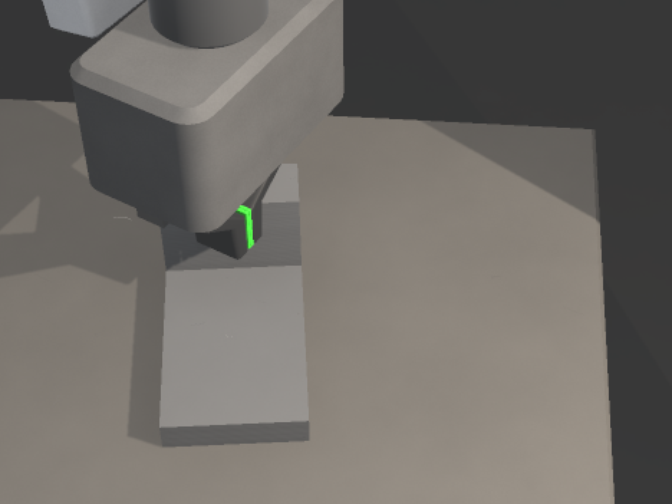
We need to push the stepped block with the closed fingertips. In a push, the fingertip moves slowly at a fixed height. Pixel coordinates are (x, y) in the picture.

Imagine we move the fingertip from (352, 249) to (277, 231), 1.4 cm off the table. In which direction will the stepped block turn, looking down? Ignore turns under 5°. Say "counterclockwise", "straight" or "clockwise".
counterclockwise

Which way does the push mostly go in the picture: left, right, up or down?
left
